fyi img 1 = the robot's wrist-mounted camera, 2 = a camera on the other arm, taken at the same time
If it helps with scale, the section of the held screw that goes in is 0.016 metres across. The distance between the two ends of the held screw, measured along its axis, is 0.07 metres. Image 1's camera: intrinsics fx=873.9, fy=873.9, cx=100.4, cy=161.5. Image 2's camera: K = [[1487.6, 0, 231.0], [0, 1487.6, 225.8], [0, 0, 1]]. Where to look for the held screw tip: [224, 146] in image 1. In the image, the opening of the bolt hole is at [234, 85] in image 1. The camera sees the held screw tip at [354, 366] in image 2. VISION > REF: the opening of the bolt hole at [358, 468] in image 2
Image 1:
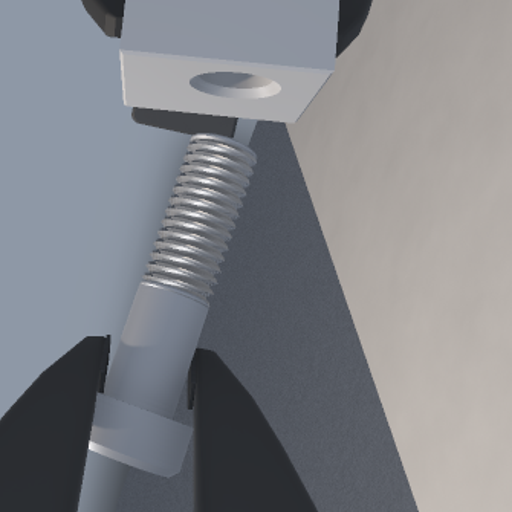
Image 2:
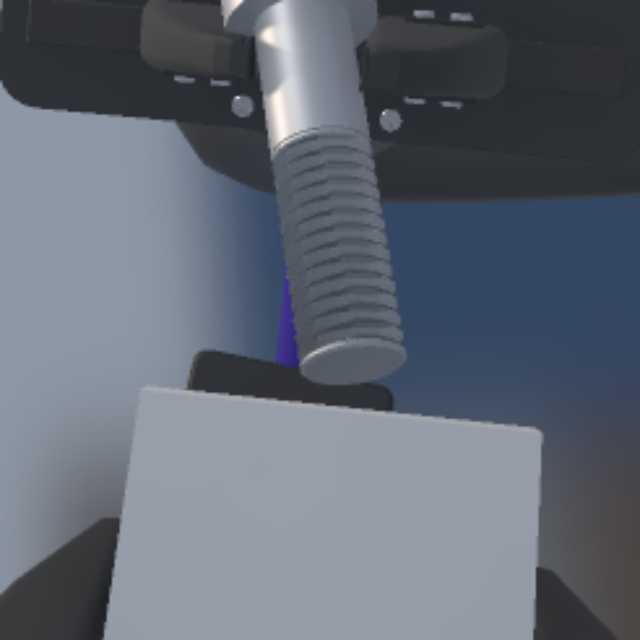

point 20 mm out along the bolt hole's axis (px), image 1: [227, 169]
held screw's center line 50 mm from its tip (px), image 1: [151, 363]
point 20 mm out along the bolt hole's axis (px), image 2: [370, 327]
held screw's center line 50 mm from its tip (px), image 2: [309, 72]
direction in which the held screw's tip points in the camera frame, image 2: [0.11, 0.89, -0.45]
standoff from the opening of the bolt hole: 16.5 mm
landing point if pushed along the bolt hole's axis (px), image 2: [343, 479]
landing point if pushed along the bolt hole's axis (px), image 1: [231, 75]

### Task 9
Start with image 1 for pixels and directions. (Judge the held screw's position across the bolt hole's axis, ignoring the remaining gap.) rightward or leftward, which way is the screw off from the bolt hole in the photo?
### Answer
leftward

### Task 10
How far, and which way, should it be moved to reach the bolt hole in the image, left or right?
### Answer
1.1 mm right

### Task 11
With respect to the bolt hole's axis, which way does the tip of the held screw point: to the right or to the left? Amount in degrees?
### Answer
right, 13°

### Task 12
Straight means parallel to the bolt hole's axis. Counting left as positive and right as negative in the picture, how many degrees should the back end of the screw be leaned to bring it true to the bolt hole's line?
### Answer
-13°

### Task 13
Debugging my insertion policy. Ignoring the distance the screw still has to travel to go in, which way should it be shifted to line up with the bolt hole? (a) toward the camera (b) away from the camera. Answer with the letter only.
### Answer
b

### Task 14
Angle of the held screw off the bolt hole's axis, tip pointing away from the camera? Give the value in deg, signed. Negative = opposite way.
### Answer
5

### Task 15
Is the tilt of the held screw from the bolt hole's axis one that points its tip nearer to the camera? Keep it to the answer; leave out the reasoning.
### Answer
no

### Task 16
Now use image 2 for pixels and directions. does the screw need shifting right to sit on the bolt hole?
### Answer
yes

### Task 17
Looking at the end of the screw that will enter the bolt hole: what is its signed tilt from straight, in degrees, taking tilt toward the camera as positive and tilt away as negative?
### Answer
4°

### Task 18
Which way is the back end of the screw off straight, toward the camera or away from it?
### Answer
Away from the camera, by 4°.
